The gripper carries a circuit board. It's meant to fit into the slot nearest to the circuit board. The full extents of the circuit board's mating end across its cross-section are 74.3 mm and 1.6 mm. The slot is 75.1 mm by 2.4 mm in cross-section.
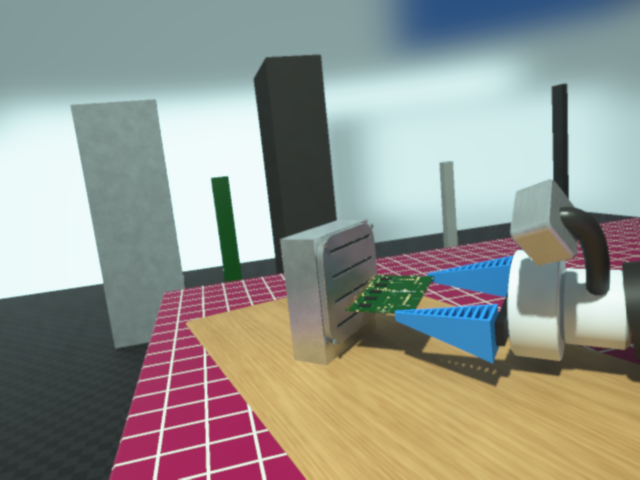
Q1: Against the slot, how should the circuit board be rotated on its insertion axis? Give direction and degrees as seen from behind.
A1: Clockwise 7°
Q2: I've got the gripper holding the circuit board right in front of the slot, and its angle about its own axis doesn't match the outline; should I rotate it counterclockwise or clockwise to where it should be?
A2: Rotate it 7° clockwise.
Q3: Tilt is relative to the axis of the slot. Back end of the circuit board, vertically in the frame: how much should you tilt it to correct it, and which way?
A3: 2°, down
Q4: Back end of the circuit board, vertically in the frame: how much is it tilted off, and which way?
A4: 2°, up
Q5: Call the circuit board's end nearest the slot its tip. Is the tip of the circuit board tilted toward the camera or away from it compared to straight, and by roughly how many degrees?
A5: Toward the camera, 5°
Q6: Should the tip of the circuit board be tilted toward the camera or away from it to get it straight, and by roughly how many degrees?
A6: Away from the camera, 5°
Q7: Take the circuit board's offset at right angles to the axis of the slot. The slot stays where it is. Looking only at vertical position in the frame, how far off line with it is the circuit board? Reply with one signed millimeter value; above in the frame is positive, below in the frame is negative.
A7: -1.4 mm
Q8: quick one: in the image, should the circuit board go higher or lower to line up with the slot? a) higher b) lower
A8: a
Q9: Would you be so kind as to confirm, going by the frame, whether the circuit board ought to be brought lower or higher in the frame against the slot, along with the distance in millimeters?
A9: Higher, 1.4 mm
